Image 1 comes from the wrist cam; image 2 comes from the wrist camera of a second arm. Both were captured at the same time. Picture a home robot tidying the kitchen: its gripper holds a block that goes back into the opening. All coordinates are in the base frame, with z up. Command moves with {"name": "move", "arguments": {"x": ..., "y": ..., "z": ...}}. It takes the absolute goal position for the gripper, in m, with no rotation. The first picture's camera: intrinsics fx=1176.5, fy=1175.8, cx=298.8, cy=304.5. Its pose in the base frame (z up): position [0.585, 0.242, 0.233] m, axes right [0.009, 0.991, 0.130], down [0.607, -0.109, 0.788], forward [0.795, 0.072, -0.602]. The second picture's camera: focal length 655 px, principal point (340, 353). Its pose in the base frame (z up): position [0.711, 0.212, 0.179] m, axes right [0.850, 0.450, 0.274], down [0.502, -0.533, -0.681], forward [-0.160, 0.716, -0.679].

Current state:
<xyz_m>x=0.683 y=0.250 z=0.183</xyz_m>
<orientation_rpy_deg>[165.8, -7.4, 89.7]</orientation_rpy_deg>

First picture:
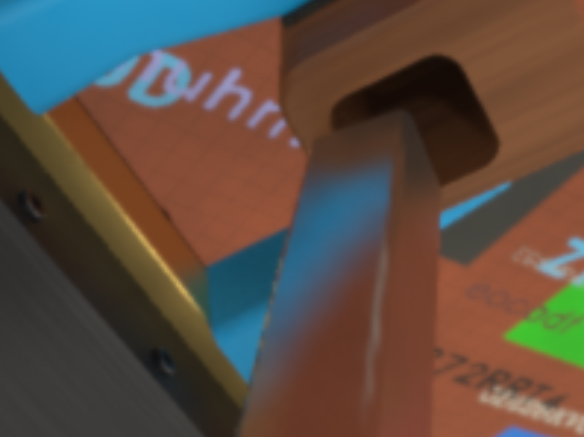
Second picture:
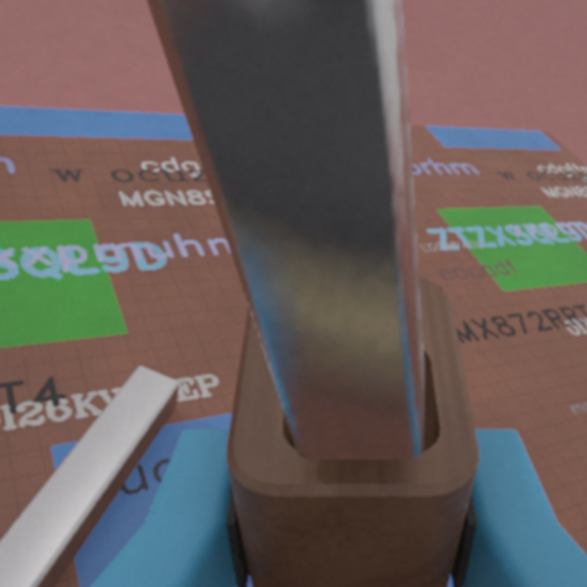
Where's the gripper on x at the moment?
0.683 m
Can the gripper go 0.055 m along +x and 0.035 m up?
{"name": "move", "arguments": {"x": 0.738, "y": 0.250, "z": 0.218}}
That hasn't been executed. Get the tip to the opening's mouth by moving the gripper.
{"name": "move", "arguments": {"x": 0.681, "y": 0.256, "z": 0.179}}
